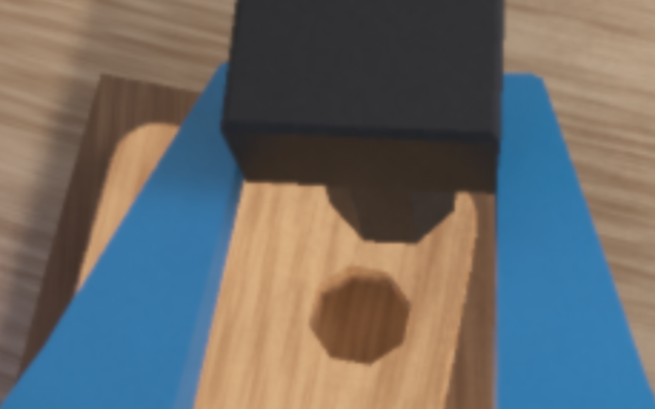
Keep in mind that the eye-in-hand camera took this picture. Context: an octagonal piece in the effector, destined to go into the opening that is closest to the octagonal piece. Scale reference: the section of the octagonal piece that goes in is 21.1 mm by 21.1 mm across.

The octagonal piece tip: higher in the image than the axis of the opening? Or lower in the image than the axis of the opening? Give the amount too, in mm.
7.6 mm higher

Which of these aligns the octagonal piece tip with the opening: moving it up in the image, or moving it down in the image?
down

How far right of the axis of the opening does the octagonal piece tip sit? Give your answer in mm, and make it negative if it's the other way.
11.2

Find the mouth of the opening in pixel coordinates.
x=359, y=314

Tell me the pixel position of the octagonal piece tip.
x=393, y=183

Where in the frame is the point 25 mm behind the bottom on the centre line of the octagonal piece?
x=386, y=134

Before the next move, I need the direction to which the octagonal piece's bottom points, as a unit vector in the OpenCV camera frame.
[0.00, 0.42, 0.91]

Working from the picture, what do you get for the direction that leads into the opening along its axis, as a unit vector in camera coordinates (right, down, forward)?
[0.00, 0.40, 0.92]

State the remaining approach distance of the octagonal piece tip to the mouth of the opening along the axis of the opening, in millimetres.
Can't tell exactly when looking along the axis: about 60 to 90 mm. A side view would help.

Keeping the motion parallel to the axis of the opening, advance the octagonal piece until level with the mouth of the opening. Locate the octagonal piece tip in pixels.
x=407, y=283

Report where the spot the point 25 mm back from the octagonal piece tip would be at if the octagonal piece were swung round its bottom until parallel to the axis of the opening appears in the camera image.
x=387, y=137
